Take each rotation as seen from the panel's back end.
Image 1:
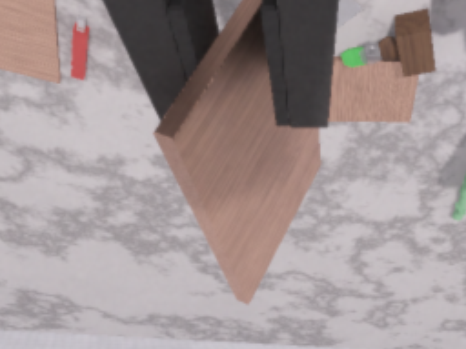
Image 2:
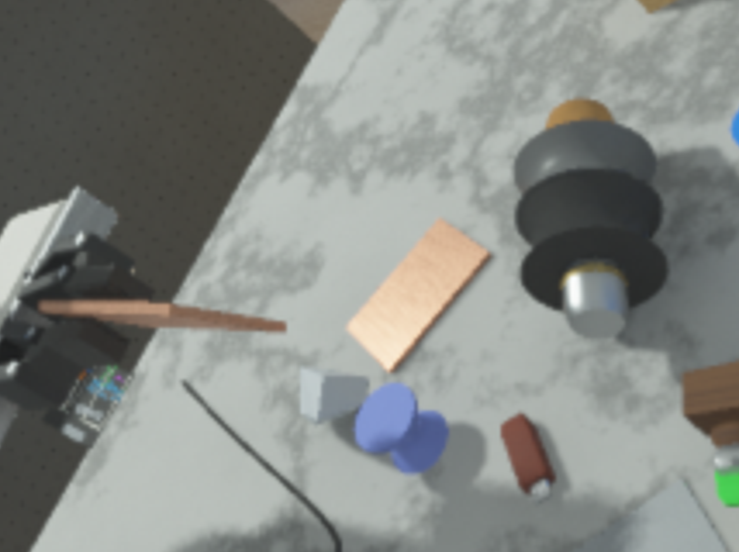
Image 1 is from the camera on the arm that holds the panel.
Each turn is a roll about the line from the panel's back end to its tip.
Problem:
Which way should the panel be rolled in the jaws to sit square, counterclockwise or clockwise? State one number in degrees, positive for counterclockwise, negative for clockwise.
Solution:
23
